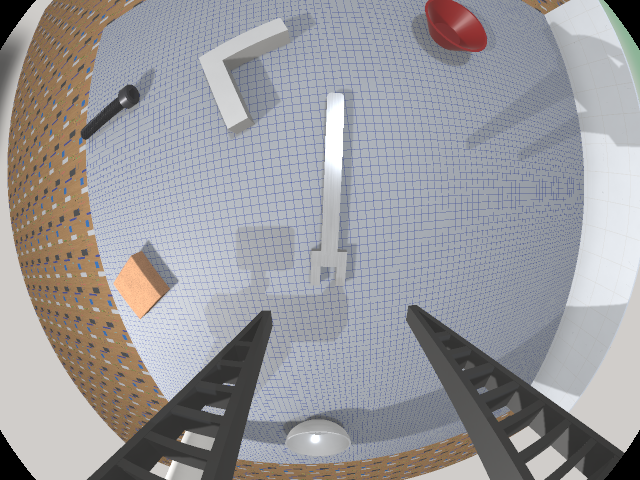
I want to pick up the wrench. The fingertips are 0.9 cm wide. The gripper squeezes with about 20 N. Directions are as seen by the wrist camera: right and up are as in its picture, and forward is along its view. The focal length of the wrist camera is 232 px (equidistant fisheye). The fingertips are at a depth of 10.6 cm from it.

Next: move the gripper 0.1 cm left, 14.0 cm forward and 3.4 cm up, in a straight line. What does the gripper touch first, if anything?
The table

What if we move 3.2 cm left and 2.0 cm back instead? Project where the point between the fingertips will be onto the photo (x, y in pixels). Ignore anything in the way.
[266, 332]

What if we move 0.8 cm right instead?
[356, 317]
